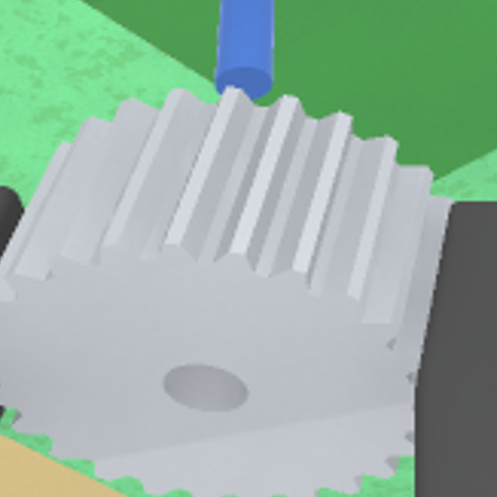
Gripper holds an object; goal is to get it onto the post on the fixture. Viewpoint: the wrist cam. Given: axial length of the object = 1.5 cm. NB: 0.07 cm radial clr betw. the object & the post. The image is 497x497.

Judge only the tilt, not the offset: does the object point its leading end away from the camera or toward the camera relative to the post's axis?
away
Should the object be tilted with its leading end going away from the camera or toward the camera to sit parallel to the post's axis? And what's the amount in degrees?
toward, 3.8°
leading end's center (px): (258, 231)
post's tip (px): (243, 84)
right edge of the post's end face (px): (272, 83)
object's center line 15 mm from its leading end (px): (205, 387)
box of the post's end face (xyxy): [214, 67, 272, 101]
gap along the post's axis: 16.5 mm
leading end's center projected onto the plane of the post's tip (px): (263, 82)
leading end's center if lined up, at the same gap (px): (236, 233)
